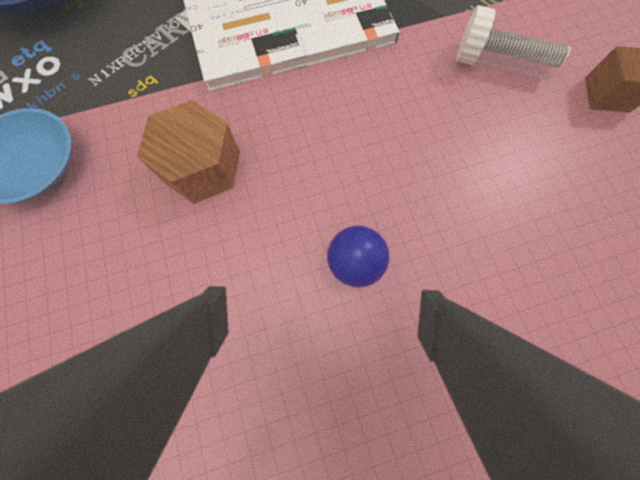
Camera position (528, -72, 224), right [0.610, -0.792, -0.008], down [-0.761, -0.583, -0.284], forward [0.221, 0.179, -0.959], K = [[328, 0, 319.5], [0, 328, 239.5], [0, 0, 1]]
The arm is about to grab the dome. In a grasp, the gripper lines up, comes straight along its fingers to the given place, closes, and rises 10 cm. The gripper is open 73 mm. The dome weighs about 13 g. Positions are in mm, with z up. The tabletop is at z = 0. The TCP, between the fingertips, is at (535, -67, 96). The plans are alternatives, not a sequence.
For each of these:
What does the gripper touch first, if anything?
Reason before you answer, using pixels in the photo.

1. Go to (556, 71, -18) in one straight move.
Path of the gripper's tip: (323, 312) to (202, 195)
Height above the table: 96 mm to -18 mm
After 145 mm, a finger hits the table at (164, 220).
Answer: The table

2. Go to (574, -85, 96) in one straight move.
Path of the gripper's tip: (323, 312) to (418, 262)
Height above the table: 96 mm to 96 mm
Nothing is in the way.
Answer: Nothing
